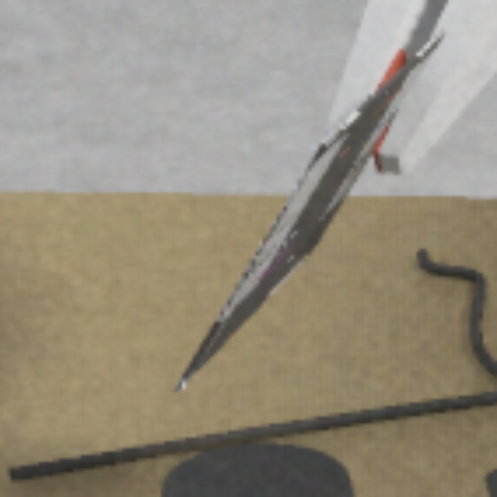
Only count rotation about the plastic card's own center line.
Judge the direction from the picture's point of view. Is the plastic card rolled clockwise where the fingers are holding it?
yes
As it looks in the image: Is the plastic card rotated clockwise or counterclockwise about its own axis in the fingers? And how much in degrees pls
31° clockwise
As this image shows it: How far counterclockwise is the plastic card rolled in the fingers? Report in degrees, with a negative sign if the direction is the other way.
-31
